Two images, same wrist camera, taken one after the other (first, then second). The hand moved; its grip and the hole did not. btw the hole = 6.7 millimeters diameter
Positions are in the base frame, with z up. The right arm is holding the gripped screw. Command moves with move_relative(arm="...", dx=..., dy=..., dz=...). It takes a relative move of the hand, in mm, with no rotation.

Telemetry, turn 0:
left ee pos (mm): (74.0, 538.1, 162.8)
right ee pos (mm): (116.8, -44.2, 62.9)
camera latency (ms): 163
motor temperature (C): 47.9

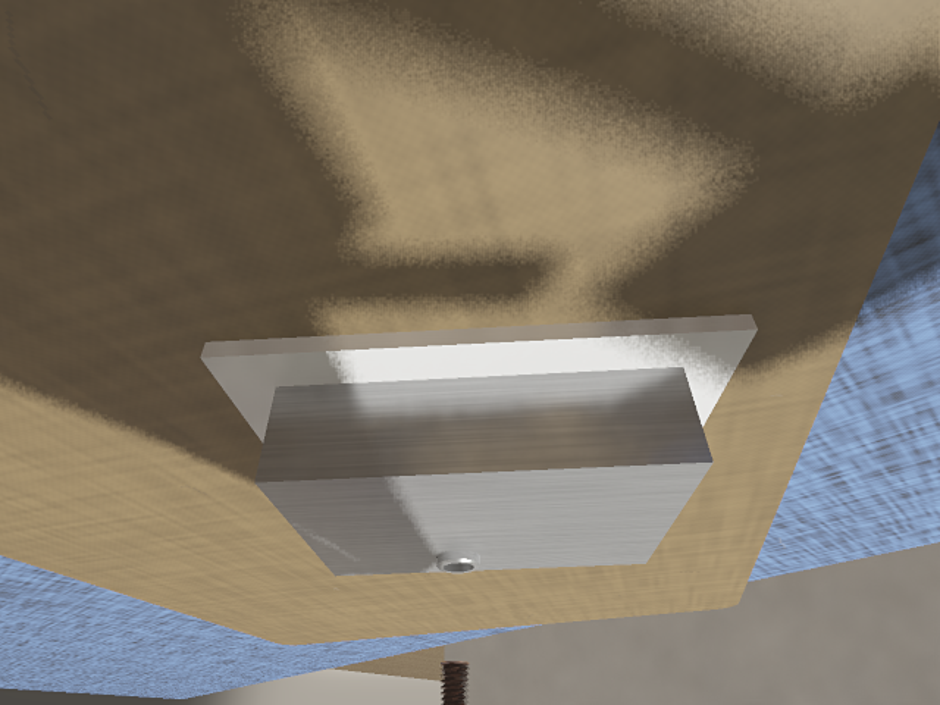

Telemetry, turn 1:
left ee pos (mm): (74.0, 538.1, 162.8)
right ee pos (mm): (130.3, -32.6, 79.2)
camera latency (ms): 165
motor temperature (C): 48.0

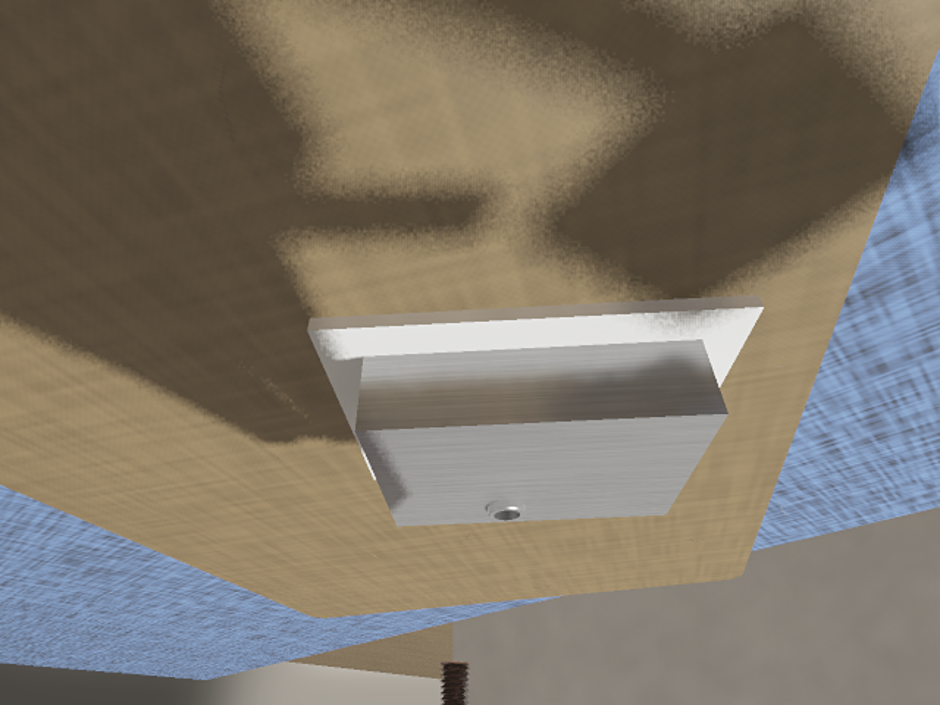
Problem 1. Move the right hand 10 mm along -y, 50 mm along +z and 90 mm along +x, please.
move_relative(arm="right", dx=90.0, dy=-10.0, dz=50.0)
